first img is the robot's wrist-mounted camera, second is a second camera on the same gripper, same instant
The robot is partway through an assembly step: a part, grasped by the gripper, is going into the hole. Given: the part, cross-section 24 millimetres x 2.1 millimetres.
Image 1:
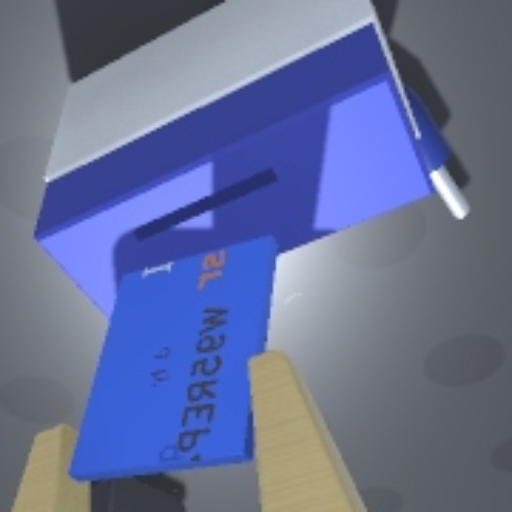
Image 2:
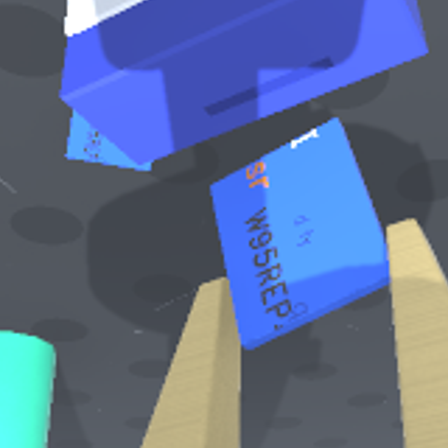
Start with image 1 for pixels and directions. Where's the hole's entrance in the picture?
[202, 205]
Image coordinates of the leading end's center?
[197, 259]
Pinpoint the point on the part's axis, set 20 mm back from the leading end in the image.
[172, 381]
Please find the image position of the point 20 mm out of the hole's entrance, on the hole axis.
[201, 295]
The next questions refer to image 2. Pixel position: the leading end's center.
[274, 155]
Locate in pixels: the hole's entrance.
[267, 87]
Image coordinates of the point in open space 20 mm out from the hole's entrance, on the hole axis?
[273, 180]
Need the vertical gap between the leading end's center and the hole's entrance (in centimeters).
1.4
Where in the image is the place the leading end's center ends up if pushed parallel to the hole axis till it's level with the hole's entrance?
[270, 92]
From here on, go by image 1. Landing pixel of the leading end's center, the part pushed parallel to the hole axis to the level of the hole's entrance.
[198, 199]
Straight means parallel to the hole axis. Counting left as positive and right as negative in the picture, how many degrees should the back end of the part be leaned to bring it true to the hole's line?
-8°
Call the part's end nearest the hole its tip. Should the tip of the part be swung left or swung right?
It should be swung left.
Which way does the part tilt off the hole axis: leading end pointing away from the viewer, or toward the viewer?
toward
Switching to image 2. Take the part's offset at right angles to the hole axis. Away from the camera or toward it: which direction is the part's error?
Away from the camera.
